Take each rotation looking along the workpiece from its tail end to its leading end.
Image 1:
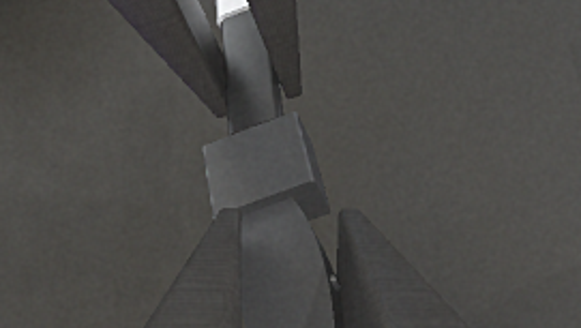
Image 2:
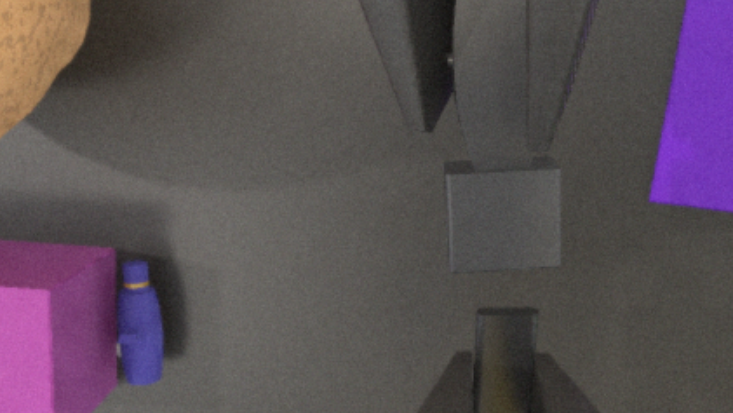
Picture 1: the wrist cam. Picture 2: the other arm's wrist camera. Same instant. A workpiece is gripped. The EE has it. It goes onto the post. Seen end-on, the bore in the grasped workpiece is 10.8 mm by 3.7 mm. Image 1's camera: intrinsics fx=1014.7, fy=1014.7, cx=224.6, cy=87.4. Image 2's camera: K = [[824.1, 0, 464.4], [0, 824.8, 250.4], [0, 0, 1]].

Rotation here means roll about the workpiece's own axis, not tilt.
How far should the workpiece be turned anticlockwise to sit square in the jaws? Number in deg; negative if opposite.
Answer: -21

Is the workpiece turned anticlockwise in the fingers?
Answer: yes

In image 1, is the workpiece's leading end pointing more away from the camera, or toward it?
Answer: away
